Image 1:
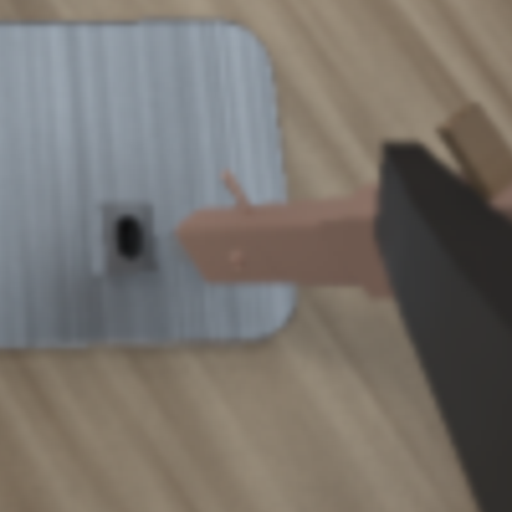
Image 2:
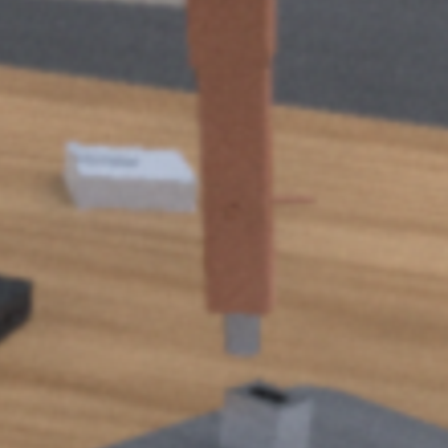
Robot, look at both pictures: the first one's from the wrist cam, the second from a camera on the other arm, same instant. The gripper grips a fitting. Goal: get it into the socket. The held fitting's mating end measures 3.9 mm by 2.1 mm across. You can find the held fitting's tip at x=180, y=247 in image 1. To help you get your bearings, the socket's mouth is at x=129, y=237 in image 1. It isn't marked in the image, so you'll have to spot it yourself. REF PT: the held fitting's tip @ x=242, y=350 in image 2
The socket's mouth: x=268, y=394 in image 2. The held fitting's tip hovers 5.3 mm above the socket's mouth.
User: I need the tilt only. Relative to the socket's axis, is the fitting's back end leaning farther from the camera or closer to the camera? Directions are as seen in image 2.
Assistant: closer

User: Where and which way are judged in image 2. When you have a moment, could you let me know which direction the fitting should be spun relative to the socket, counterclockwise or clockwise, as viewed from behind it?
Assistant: Clockwise

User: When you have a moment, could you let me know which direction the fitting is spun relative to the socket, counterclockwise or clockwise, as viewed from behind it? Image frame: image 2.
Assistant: Counterclockwise

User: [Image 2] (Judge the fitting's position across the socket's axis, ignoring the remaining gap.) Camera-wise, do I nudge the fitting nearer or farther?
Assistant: farther

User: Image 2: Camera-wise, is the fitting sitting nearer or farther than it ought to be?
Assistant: nearer

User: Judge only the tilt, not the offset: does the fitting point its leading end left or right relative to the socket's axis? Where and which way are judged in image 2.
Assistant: right

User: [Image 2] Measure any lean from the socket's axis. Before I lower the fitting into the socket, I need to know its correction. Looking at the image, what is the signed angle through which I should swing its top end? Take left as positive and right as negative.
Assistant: -7.2°
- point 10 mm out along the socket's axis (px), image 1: x=154, y=235
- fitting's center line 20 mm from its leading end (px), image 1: x=288, y=243
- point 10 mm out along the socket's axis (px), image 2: x=279, y=303
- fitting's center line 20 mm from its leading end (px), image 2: x=236, y=170
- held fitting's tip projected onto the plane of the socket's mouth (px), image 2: x=236, y=399
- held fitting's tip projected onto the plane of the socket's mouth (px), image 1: x=166, y=247

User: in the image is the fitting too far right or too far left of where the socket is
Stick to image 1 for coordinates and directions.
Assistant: too far right

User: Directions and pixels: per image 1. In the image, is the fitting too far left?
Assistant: No
